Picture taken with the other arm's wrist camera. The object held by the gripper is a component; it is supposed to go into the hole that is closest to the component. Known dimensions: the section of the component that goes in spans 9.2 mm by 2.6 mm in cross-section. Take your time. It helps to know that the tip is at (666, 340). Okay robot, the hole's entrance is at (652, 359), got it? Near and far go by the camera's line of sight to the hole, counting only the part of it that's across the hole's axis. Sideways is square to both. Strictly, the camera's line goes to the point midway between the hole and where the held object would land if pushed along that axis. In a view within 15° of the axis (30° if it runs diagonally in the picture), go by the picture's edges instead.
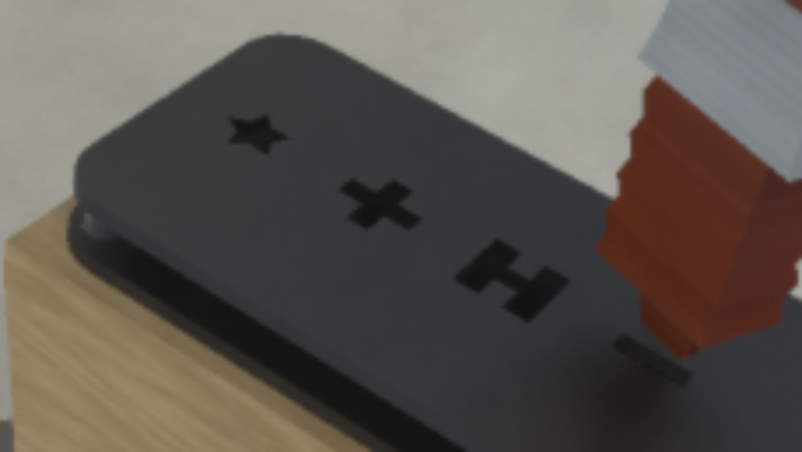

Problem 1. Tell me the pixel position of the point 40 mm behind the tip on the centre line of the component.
(769, 52)
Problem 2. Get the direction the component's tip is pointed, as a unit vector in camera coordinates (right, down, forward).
[-0.13, 0.79, 0.60]
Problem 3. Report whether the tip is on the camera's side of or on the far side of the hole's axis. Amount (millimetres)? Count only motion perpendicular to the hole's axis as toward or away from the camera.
Far side, 2.1 mm
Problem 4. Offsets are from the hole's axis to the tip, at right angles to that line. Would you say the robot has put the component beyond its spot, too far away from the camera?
Yes
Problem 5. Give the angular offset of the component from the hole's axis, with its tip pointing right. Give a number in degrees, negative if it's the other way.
1.8
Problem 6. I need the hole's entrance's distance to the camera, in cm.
22.3 cm
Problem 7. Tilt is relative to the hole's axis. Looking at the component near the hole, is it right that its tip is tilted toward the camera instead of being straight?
Yes
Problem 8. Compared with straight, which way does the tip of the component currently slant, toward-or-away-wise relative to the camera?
Toward the camera
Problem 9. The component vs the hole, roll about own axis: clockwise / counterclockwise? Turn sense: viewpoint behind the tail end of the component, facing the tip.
Clockwise
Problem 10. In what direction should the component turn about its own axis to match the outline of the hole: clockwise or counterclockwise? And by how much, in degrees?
Counterclockwise, 23.3°
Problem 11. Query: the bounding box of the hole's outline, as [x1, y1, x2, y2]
[611, 333, 695, 387]
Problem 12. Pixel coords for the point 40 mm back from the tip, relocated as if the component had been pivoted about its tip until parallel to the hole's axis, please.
(779, 62)
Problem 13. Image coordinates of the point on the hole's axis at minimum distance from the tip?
(657, 348)
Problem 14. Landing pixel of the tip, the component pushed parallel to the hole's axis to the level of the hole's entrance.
(662, 351)
